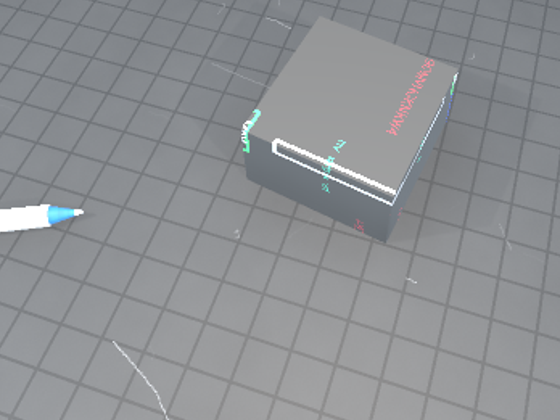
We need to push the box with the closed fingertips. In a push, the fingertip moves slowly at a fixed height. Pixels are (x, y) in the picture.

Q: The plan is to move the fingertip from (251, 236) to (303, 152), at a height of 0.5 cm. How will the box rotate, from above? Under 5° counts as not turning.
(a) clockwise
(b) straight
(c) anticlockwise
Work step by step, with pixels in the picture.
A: In the picture, it goes mostly up.
The center of mass is at (351, 124). Projected to the push's height, it's at (350, 144).
The push's line passes left of the center of mass.
Pushing up, left of the center of mass, turns it clockwise.
Answer: a
